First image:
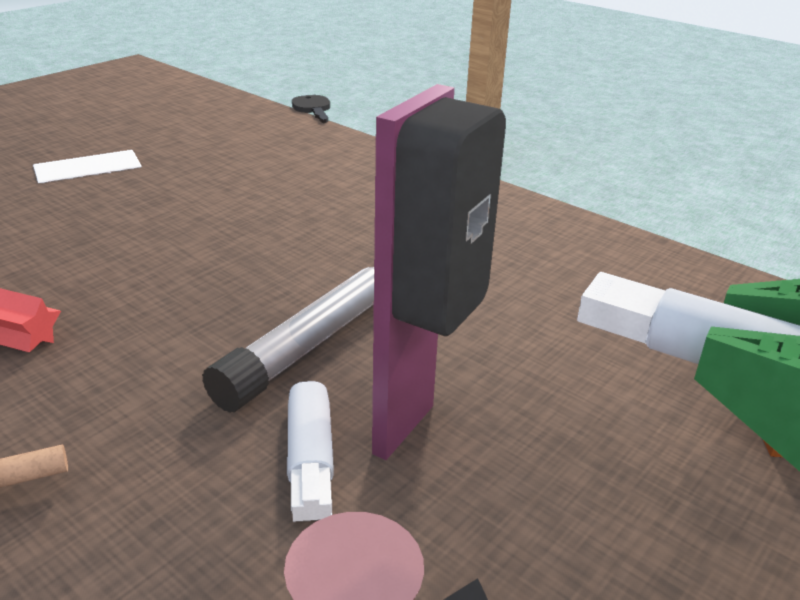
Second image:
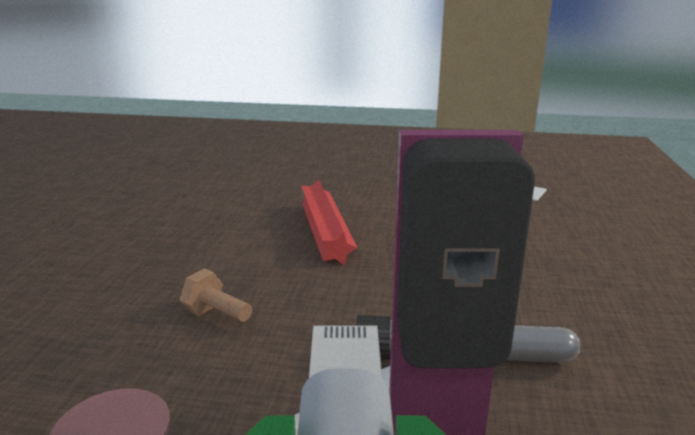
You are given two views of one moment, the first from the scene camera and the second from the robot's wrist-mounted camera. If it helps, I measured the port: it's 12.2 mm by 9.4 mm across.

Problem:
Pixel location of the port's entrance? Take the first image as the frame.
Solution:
[478, 217]
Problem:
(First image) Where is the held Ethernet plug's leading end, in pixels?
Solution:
[588, 295]
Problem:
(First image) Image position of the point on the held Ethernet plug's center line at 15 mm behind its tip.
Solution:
[657, 317]
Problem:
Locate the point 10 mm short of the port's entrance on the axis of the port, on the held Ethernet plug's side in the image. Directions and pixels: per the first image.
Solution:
[511, 226]
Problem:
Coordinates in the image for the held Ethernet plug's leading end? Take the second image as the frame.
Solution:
[345, 340]
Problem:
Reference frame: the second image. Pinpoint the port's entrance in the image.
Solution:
[470, 263]
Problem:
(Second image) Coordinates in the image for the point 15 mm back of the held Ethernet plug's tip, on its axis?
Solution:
[345, 395]
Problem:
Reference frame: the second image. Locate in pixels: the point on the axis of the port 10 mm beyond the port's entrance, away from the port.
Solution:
[478, 283]
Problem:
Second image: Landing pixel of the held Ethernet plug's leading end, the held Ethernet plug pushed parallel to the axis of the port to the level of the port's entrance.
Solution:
[345, 242]
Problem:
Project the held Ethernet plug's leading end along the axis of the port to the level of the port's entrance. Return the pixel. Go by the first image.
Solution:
[422, 244]
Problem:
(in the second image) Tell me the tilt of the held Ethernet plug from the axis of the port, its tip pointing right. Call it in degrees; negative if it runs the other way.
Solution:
0.0
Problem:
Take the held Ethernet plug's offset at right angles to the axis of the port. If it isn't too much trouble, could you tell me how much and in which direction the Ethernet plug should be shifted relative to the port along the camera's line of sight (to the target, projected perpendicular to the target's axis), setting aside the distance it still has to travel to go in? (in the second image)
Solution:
13.5 mm away from the camera
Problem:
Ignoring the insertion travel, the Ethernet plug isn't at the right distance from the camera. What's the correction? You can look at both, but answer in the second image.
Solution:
Move it farther from the camera.
